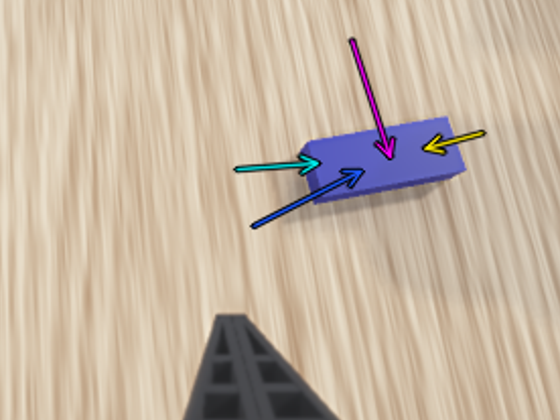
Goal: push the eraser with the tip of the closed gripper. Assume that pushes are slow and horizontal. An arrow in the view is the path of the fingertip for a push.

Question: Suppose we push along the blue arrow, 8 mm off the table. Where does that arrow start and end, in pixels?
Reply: From (253, 226) to (360, 171)

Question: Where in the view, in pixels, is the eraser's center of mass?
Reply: (380, 160)

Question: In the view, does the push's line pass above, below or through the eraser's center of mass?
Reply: Through it

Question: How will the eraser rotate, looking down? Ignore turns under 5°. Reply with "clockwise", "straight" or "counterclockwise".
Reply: straight
